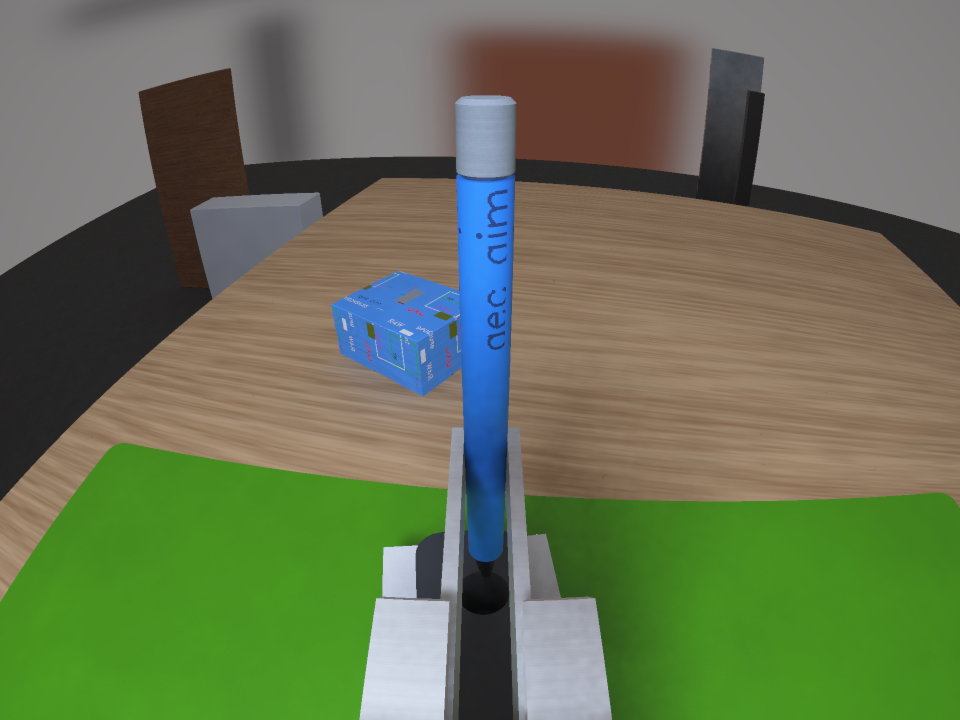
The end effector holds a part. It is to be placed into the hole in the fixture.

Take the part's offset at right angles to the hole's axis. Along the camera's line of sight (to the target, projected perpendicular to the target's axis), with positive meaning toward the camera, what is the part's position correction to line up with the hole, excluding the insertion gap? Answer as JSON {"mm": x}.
{"mm": 4}
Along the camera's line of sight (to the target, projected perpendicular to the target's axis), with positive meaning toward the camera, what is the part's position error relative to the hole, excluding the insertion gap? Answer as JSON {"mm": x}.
{"mm": -4}
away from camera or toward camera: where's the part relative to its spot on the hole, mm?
away from camera, 4 mm
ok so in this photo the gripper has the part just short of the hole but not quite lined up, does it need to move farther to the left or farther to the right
farther to the left
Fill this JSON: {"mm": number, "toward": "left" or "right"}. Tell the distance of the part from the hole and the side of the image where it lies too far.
{"mm": 1, "toward": "right"}
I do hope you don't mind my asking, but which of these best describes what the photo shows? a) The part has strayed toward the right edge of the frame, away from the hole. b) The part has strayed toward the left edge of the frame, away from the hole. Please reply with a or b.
a
